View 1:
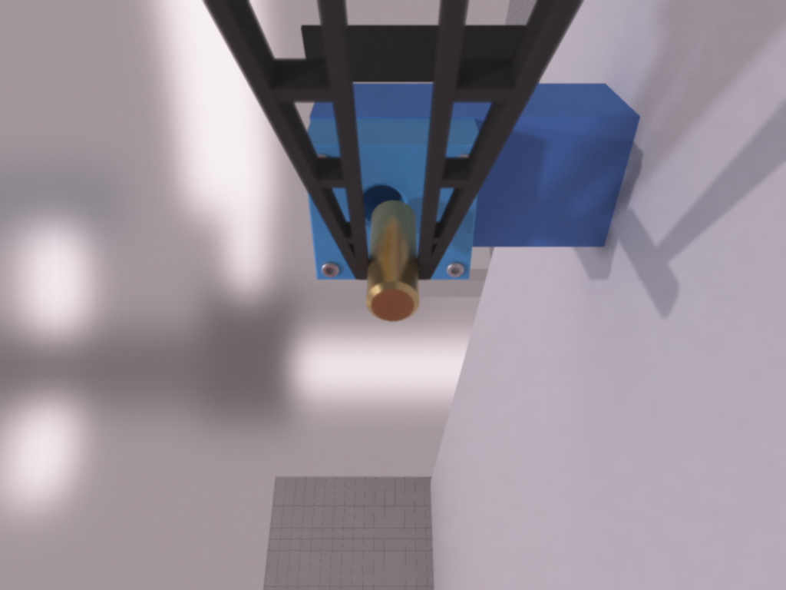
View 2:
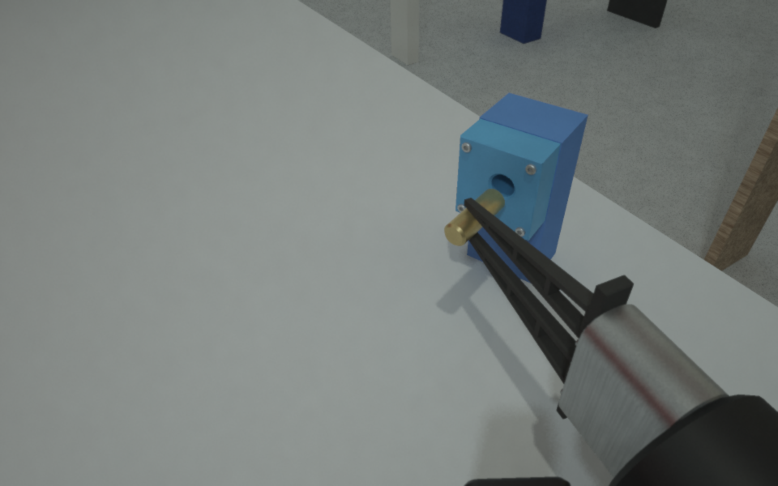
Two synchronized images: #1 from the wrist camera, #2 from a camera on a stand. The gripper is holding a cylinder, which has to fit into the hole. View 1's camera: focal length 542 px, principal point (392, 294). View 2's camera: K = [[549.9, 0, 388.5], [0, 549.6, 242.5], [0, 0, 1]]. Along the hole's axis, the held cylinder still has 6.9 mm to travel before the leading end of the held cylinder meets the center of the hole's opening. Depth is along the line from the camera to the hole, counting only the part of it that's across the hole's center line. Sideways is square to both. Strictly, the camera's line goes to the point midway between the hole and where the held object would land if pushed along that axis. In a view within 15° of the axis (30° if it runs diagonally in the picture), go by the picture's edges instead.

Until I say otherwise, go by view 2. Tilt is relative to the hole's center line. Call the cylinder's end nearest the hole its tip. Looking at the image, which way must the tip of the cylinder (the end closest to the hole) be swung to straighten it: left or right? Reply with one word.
left
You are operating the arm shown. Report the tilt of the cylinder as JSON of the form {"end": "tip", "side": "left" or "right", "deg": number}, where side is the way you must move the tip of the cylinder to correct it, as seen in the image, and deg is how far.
{"end": "tip", "side": "left", "deg": 3}
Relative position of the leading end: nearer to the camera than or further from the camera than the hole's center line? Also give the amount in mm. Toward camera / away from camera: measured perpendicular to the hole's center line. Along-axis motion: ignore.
3 mm further
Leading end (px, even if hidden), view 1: (393, 217)
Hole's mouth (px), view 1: (381, 207)
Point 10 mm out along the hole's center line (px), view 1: (381, 222)
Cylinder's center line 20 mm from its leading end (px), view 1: (393, 254)
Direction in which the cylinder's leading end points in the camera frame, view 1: [0.01, -0.65, 0.76]
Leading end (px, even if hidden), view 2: (495, 198)
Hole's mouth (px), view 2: (501, 187)
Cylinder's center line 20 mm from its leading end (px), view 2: (476, 215)
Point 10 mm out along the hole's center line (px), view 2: (493, 195)
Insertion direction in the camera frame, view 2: [0.59, -0.55, 0.59]
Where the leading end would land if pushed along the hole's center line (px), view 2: (501, 192)
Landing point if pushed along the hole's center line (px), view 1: (393, 207)
